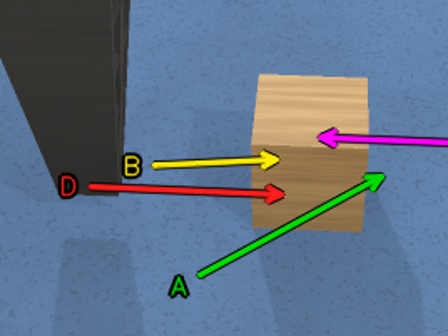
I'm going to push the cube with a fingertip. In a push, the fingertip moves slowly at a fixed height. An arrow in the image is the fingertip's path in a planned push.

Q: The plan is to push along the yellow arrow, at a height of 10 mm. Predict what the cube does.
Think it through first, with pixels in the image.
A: The push goes from (154, 165) to (276, 159).
In the image, it goes mostly right.
The center of mass is at (310, 152). Projected to the push's height, it's at (310, 158).
The push's line passes through the center of mass.
Pushing right, through the center of mass, slides it with almost no turn.
Answer: It slides along with almost no turn.
